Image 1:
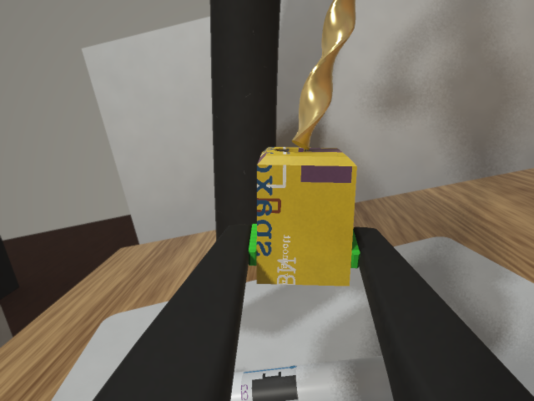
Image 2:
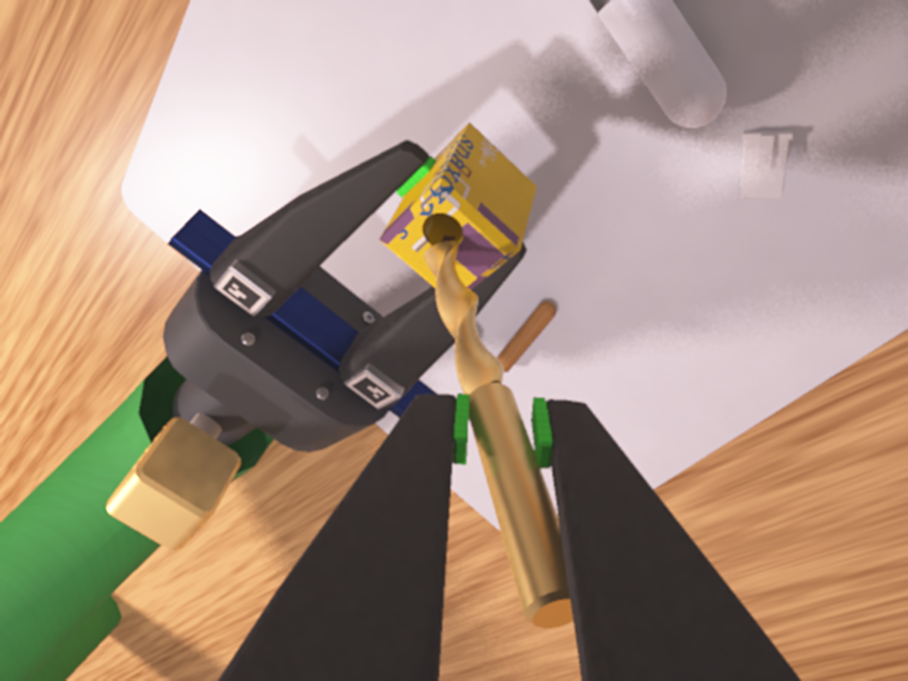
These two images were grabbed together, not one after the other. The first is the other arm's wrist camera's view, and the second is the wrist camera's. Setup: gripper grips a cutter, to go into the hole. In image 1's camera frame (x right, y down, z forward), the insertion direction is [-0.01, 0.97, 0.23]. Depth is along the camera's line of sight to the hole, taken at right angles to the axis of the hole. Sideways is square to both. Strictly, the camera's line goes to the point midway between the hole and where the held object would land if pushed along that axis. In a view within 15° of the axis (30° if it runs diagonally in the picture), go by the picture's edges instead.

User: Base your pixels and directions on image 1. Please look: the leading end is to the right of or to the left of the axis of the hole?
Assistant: Right
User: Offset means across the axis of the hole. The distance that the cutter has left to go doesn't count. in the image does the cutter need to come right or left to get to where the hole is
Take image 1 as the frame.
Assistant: left
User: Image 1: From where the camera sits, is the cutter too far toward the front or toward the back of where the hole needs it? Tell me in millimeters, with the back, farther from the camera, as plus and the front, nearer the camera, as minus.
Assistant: -3 mm
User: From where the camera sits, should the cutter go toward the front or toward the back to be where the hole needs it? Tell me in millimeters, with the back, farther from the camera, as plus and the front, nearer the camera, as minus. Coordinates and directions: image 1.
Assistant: +3 mm
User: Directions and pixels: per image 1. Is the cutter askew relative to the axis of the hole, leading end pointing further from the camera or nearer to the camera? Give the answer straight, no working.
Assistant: Nearer
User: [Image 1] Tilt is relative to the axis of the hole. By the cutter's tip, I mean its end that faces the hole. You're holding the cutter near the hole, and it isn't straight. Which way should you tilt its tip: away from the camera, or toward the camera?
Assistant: away
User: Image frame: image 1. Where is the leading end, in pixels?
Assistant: [300, 145]
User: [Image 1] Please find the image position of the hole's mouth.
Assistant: [291, 150]
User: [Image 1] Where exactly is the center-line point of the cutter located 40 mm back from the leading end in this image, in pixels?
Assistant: [341, 17]
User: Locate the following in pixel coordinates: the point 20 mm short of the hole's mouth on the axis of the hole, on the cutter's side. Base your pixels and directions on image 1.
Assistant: [292, 81]
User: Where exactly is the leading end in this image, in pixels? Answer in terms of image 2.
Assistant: [441, 250]
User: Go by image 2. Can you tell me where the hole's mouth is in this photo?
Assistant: [442, 231]
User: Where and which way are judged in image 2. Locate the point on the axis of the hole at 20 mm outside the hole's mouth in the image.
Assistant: [422, 277]
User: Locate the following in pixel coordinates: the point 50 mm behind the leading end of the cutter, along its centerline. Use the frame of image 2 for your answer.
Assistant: [485, 386]
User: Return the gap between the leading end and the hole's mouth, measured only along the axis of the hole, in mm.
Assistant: 2 mm
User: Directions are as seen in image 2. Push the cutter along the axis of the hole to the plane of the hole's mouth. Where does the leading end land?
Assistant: [442, 246]
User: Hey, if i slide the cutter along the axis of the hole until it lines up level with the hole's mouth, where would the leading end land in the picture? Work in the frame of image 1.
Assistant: [300, 151]
